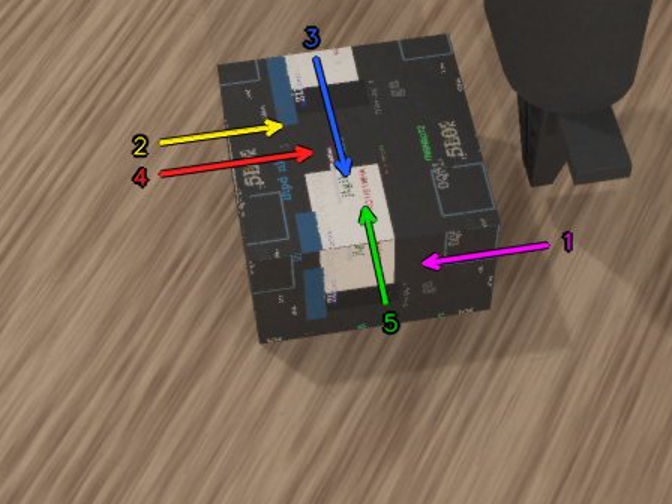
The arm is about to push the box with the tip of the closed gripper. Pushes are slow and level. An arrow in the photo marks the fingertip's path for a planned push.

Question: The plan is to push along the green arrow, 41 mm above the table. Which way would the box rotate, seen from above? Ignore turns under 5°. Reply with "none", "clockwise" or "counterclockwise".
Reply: none

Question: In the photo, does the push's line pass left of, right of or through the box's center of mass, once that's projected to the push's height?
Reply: Through it

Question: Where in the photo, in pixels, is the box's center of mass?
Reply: (354, 188)

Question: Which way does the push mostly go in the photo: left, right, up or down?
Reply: up

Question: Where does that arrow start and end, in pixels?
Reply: From (385, 302) to (365, 209)
